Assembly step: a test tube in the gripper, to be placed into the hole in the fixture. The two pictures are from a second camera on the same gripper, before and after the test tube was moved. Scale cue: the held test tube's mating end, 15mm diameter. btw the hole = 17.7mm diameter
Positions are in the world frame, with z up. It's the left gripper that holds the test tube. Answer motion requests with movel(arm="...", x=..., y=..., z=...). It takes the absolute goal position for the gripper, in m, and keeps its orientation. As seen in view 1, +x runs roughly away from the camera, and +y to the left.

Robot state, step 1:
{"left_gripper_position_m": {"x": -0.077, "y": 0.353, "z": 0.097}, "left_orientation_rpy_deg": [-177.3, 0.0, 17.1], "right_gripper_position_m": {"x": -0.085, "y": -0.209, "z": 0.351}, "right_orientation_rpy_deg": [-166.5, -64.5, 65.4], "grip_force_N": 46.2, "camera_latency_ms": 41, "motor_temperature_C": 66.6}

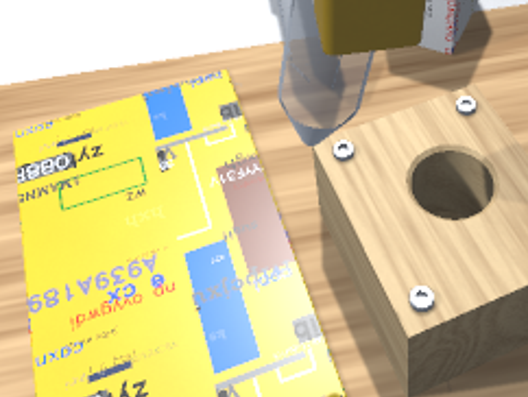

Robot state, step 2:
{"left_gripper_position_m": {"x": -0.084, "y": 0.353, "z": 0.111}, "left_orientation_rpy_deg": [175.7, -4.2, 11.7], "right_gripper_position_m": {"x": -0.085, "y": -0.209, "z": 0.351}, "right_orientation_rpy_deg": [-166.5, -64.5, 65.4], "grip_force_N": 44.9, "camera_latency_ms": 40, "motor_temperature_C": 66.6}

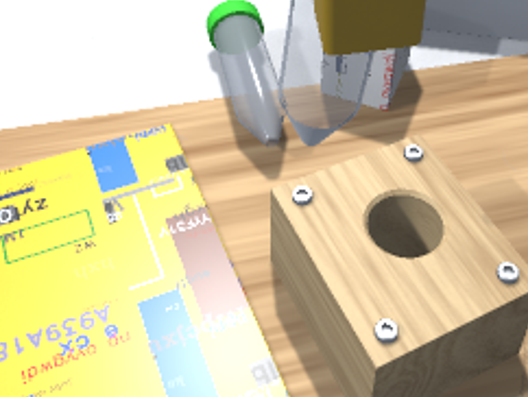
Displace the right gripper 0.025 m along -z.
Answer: movel(arm="right", x=-0.085, y=-0.209, z=0.326)
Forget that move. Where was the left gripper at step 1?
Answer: {"x": -0.077, "y": 0.353, "z": 0.097}
